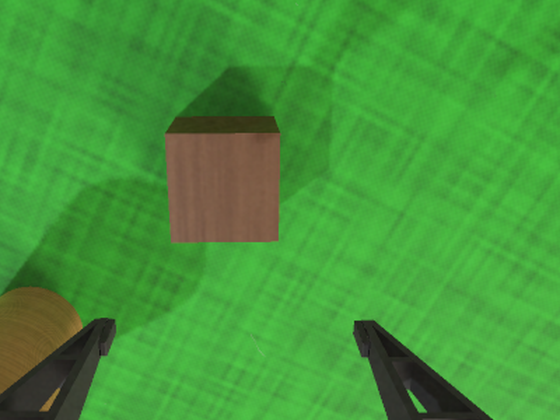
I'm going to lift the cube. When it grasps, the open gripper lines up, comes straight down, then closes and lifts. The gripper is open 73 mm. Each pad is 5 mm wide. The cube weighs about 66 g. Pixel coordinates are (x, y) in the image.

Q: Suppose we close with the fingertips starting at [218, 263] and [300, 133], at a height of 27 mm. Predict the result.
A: It slips out as the fingers close.
